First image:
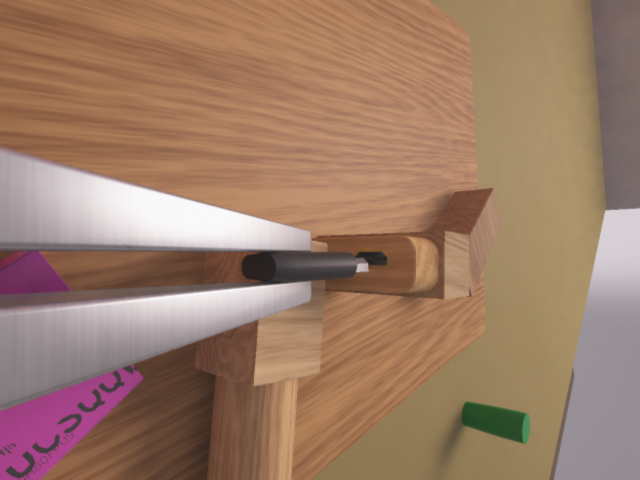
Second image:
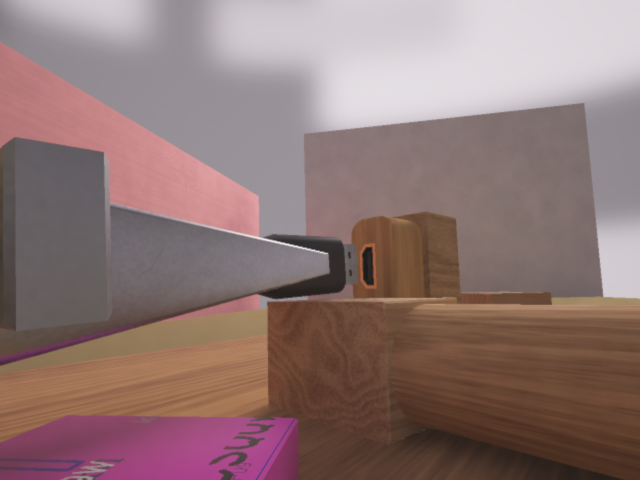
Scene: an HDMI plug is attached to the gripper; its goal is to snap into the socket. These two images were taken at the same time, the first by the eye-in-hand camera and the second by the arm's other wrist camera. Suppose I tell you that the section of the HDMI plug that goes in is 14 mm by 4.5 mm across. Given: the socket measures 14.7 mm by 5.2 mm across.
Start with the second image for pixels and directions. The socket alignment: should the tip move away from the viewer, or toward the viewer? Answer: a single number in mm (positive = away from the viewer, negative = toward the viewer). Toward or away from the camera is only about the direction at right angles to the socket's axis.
2
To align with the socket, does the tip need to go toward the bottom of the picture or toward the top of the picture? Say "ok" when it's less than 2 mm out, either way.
ok
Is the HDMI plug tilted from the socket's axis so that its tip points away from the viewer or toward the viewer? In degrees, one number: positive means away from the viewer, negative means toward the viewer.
2
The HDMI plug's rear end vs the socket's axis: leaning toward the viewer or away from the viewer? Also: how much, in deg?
2 degrees toward
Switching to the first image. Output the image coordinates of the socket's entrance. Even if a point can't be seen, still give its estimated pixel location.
(370, 258)
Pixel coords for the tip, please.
(352, 264)
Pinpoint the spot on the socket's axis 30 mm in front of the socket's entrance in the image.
(319, 256)
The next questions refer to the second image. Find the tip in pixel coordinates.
(352, 264)
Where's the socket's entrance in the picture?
(367, 266)
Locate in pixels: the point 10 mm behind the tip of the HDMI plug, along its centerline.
(334, 264)
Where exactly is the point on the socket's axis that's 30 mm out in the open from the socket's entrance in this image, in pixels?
(311, 263)
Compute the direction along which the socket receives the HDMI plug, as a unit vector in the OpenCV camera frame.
[0.70, 0.06, 0.71]
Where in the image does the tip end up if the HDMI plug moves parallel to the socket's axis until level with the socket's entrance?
(372, 265)
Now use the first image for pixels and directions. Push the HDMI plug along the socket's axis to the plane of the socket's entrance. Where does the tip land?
(370, 264)
